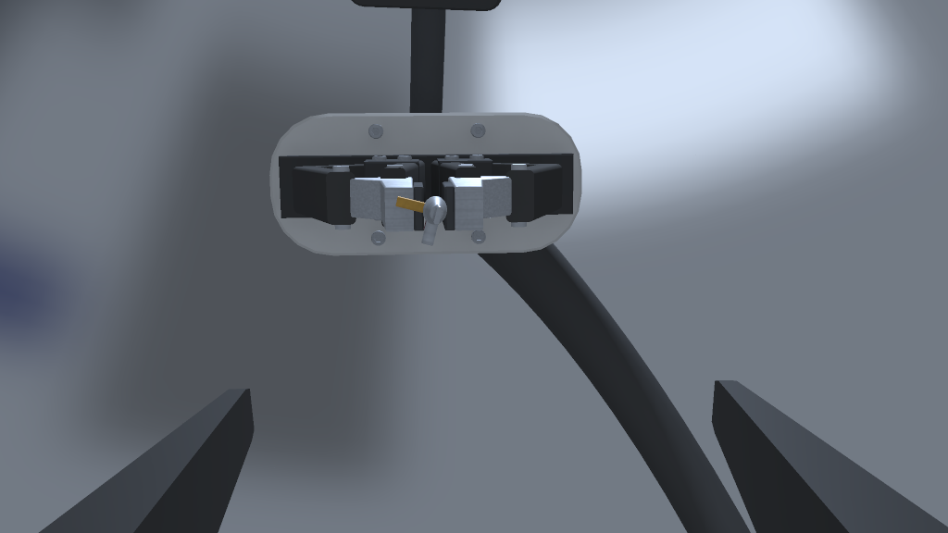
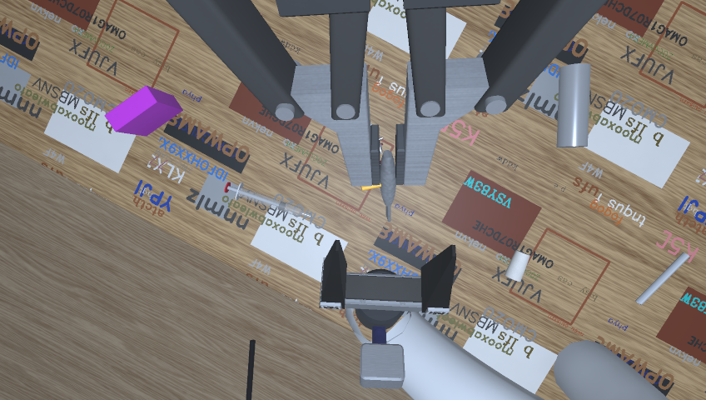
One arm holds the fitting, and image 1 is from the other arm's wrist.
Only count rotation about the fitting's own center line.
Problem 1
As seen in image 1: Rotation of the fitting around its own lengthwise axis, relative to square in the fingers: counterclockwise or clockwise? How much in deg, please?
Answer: clockwise, 14°

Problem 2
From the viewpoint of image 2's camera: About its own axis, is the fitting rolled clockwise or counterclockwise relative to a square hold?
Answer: counterclockwise

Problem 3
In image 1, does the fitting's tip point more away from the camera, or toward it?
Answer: toward

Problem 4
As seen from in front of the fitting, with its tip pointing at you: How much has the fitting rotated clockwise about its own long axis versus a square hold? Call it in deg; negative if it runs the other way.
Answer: 14

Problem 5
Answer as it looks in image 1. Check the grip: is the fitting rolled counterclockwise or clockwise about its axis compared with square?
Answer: clockwise
